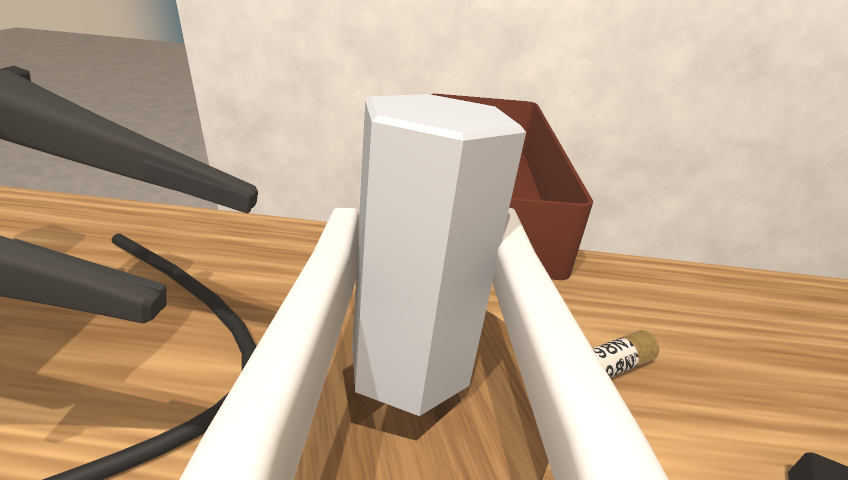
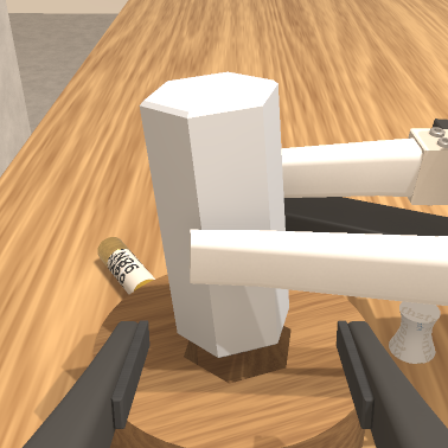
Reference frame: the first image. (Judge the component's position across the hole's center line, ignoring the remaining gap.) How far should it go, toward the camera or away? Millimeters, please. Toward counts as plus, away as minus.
+1.3 mm
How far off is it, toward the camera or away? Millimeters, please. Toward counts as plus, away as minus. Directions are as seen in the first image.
-1.3 mm
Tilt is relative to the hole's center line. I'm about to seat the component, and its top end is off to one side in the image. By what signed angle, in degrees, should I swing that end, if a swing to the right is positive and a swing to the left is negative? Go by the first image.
-3°
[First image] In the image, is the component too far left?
No
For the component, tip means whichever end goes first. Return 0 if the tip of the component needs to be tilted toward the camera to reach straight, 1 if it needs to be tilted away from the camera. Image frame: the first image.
1
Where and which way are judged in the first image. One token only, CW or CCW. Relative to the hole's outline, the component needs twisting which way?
CCW
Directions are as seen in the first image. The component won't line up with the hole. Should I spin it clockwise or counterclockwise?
Spin it 6° counterclockwise.
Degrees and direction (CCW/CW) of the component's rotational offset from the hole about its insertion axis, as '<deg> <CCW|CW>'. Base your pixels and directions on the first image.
6 CW
